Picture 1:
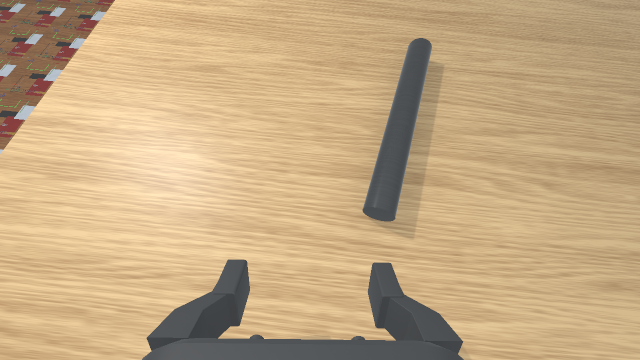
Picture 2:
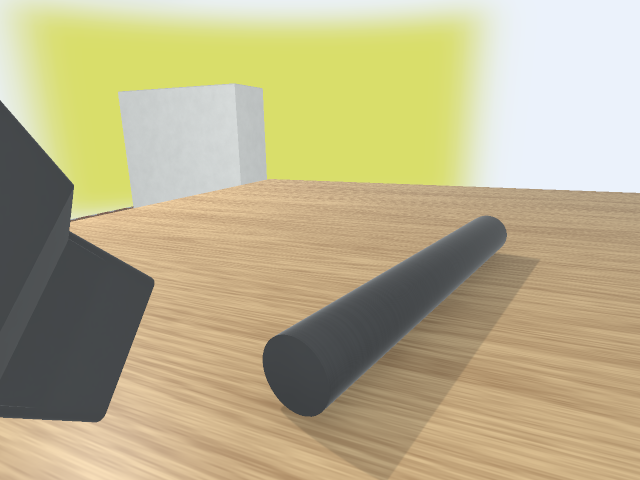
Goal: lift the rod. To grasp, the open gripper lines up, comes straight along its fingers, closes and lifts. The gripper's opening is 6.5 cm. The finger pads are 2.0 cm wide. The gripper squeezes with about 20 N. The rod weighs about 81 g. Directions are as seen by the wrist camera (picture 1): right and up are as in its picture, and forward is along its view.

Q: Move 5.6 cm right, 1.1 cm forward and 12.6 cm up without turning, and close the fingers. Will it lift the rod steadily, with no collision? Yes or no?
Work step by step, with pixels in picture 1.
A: Open fingertips: (350, 50) and (460, 55)
Their height above the table: 9.2 cm
Way in: clear.
Between the pads: nothing. They close 7.8 cm to the side of it.
Answer: No
